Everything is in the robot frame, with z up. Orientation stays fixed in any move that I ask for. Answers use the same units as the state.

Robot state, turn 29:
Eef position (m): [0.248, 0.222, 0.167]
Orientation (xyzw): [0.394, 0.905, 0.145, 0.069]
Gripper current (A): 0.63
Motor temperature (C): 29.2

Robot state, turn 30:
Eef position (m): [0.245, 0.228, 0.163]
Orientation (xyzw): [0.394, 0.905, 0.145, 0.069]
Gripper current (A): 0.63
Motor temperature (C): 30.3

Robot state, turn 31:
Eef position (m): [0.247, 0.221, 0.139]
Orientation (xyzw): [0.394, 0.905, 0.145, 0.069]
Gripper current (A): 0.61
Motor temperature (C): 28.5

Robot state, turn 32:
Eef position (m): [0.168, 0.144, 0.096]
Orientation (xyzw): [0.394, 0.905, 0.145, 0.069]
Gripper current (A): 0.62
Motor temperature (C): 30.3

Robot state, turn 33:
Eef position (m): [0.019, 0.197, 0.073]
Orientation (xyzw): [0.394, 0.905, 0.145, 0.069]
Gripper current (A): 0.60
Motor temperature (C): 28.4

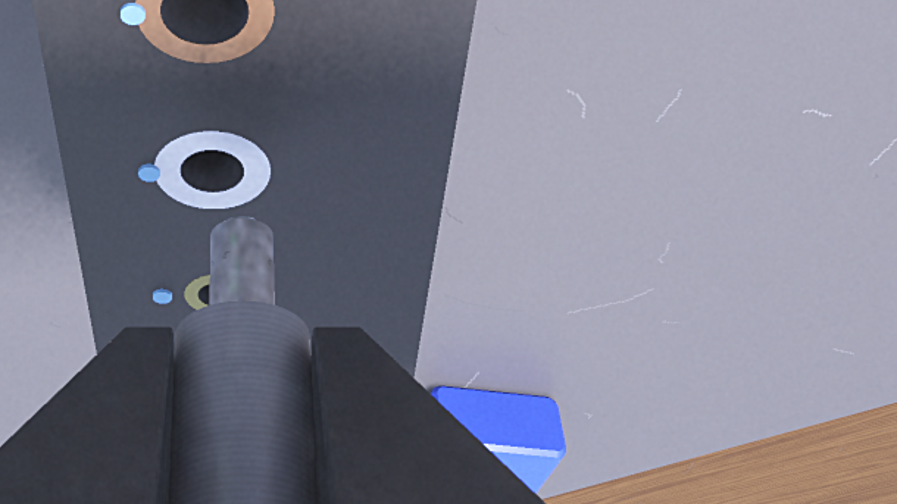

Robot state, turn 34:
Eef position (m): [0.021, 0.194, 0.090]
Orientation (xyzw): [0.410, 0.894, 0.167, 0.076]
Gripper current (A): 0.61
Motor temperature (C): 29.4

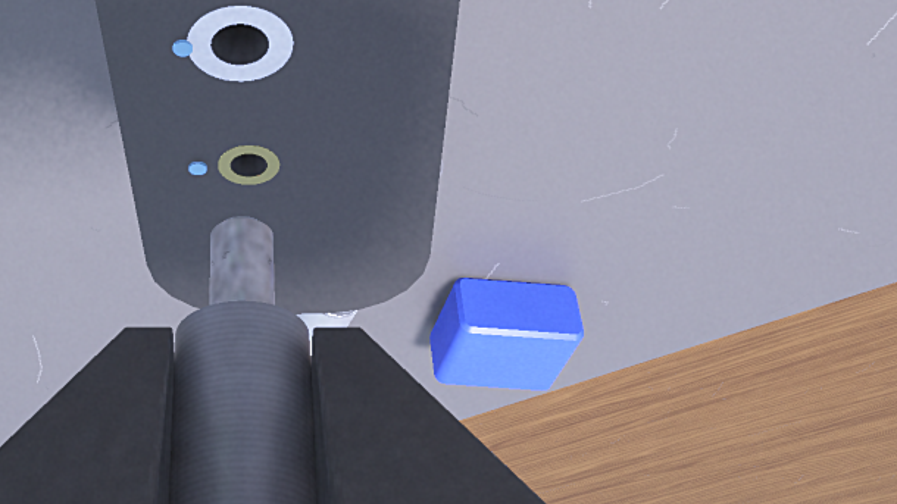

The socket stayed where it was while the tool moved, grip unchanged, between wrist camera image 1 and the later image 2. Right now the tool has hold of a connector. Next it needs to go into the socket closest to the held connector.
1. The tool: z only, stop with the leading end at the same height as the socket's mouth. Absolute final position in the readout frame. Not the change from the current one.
[0.021, 0.194, 0.067]
